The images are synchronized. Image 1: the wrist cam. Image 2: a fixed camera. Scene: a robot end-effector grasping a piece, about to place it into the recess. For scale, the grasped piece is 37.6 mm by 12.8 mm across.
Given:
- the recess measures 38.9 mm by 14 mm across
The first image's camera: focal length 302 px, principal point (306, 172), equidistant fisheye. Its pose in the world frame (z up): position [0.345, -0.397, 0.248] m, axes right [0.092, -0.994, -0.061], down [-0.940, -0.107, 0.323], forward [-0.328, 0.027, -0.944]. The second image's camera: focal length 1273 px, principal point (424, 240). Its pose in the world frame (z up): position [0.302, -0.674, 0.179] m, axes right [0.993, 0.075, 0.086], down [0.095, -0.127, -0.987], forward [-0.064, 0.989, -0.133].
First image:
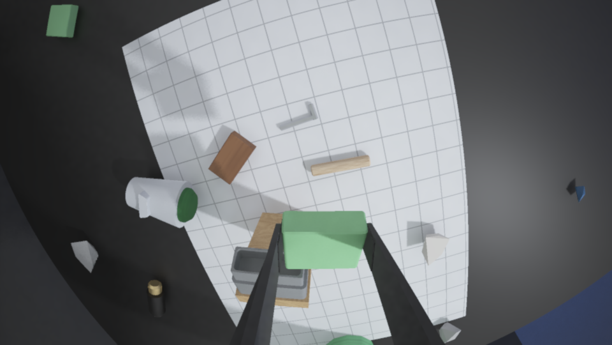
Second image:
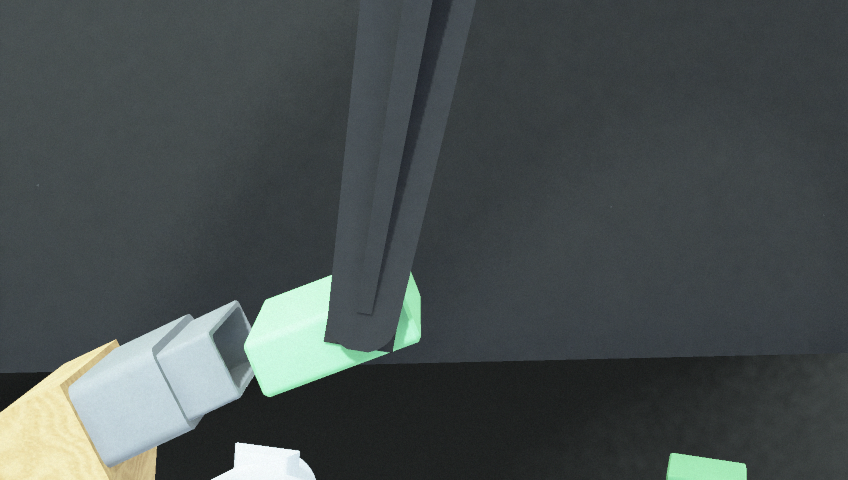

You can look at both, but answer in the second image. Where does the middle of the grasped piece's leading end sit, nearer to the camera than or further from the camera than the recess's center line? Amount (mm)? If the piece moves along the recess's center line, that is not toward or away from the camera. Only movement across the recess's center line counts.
Nearer, 30.1 mm
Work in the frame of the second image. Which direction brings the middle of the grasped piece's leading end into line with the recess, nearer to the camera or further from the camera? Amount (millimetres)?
Further, 30.1 mm
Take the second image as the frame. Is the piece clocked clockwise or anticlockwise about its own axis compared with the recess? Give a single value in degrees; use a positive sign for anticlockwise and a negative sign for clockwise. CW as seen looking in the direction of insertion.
4
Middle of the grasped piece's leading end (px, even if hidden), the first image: (321, 259)
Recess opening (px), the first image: (267, 262)
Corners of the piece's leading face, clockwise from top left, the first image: (287, 249), (353, 249), (355, 267), (286, 268)
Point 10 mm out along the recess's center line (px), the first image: (265, 254)
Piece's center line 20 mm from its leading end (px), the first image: (323, 238)
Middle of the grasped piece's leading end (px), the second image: (264, 347)
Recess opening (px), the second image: (238, 345)
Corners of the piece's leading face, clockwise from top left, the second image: (263, 303), (282, 347), (264, 396), (243, 347)
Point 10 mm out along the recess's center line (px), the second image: (275, 328)
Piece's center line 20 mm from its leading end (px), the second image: (349, 315)
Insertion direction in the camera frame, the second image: [-0.90, 0.42, 0.07]
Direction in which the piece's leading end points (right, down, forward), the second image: [-0.93, 0.35, 0.06]
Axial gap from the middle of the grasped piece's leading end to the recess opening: 12.2 mm
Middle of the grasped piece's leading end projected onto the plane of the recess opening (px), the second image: (214, 370)
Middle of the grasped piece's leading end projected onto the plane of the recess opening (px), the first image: (320, 267)
